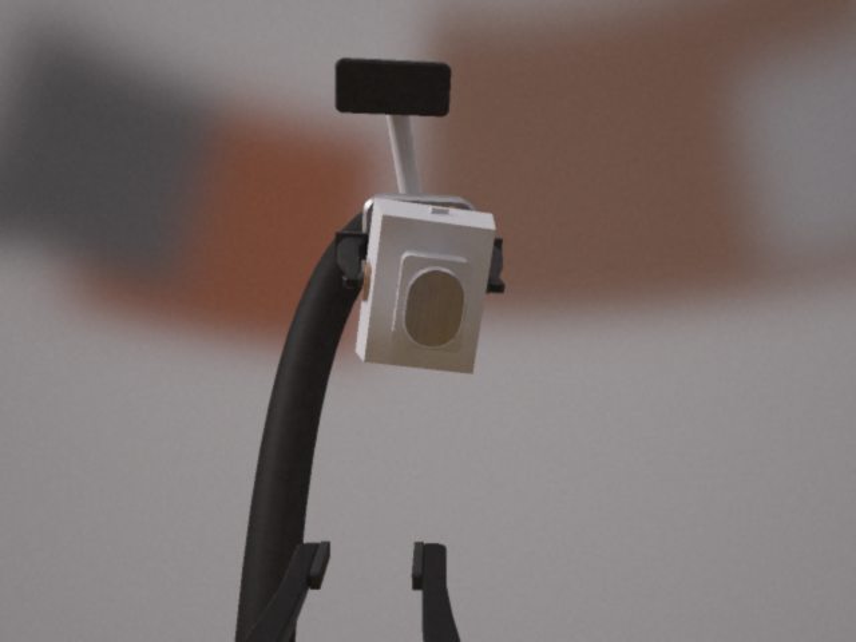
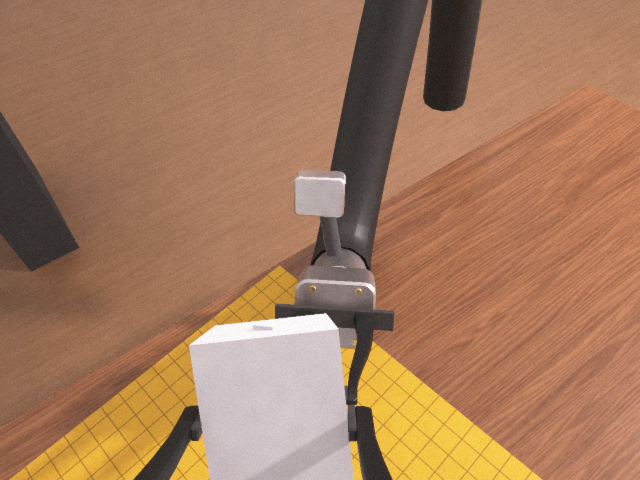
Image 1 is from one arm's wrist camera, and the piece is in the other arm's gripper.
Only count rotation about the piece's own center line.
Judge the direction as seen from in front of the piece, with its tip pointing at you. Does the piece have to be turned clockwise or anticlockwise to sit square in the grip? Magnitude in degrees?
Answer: Anticlockwise, 6°
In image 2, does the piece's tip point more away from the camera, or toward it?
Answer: Away
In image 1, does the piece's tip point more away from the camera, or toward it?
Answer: Toward
